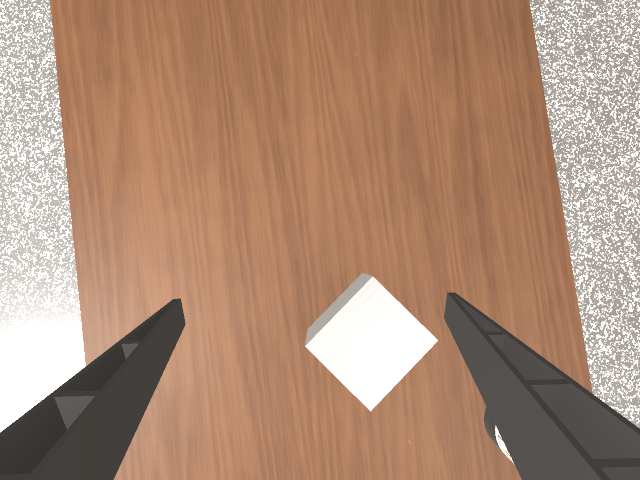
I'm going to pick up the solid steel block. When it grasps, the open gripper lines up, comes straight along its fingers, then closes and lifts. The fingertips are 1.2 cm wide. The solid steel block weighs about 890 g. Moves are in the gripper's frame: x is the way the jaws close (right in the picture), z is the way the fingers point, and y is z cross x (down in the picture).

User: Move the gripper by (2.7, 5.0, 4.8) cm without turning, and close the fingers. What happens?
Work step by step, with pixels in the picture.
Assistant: Open fingertips: (273, 337) and (455, 333)
Their height above the table: 3.0 cm
Way in: clear.
The fingers overlap it by 2.0 cm from their tips.
Width at the pads: 7.0 cm
Once gripped, the pads press on it head-on.
Weight: about 890 g
Center of mass: (366, 334)
The pads can hold that.
Answer: It's held firmly, and lifts cleanly.
